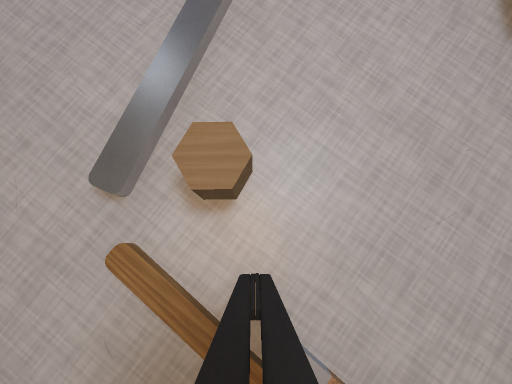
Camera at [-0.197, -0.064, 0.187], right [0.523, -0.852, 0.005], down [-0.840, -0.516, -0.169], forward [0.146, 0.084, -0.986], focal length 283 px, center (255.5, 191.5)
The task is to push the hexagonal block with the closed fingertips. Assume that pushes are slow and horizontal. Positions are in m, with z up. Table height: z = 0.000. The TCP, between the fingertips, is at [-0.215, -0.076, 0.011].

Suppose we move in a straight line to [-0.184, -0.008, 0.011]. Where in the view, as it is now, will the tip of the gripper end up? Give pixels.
[189, 177]

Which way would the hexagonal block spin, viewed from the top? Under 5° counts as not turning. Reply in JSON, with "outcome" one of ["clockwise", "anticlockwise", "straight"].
{"outcome": "clockwise"}

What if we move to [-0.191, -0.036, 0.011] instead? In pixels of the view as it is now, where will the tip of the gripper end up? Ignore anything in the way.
[221, 209]
